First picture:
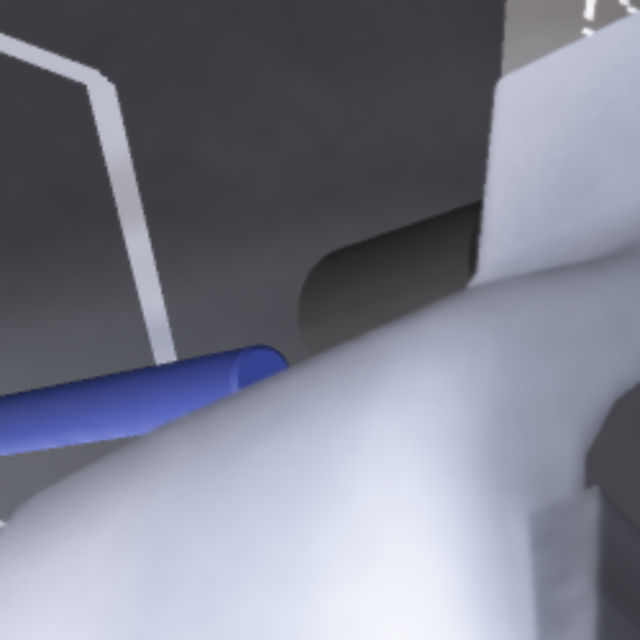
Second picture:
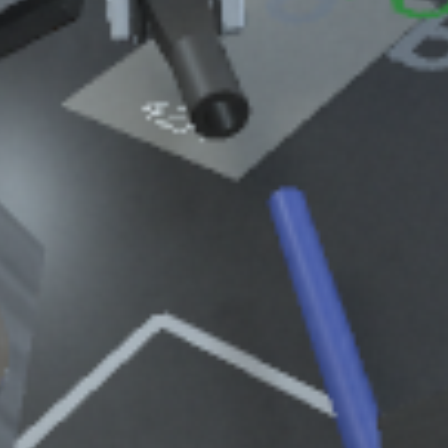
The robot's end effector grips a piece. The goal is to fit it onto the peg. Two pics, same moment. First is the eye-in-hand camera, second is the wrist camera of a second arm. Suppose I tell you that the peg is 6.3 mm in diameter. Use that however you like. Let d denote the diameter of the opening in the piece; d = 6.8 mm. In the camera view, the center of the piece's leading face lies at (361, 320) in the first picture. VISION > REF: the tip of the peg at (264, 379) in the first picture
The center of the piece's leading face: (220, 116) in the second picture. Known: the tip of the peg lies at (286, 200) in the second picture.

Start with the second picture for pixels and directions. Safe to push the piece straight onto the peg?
Not yet. Swing the piece's rear end 3° right, pivoting on its leading end. Move the piece 6.8 mm right and 3.6 mm farther from the camera. Then guide it straight on.
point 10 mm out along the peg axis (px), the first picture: (330, 368)
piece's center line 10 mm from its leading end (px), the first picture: (437, 297)
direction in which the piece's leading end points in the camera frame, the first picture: [-0.69, 0.23, 0.68]
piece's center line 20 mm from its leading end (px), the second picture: (199, 61)
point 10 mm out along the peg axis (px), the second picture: (274, 166)
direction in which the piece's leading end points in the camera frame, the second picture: [0.25, 0.58, -0.78]
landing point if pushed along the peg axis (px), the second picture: (244, 196)
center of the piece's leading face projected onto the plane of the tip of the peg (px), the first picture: (189, 354)
